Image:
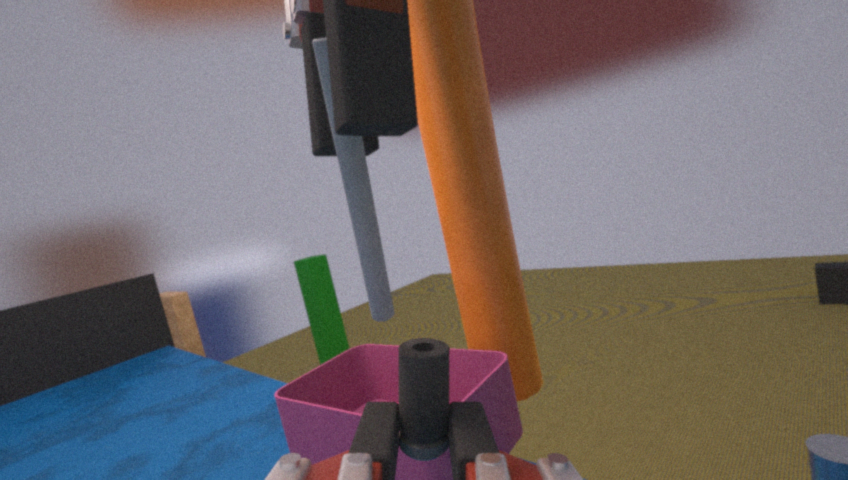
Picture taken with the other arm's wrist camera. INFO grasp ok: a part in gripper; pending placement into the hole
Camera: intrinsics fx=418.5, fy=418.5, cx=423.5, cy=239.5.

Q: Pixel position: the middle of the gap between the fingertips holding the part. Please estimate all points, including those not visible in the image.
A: (359, 142)
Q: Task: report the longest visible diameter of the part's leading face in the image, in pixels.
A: 20
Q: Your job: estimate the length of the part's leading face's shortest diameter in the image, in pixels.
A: 12
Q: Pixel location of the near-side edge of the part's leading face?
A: (383, 321)
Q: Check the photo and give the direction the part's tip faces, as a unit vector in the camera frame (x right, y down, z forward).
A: [0.12, 0.88, 0.46]
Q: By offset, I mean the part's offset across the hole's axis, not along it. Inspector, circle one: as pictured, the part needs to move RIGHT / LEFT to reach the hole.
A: Right
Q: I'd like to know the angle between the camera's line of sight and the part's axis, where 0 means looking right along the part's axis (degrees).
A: 54
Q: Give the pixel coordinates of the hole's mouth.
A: (424, 346)
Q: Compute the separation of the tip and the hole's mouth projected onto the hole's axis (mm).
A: 10.0
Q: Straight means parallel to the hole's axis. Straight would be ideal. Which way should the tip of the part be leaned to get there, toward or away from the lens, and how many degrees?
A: Toward the lens, 19°
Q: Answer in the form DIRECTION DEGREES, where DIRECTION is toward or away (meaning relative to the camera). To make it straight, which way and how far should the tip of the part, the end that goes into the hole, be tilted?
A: toward 19
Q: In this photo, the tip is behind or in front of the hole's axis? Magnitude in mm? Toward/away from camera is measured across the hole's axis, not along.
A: 0.9 mm behind
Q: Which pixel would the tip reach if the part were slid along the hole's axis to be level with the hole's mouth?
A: (383, 346)
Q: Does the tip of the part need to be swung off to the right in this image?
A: No.
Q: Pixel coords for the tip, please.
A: (383, 315)
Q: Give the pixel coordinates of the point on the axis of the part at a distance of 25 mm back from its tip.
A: (368, 243)
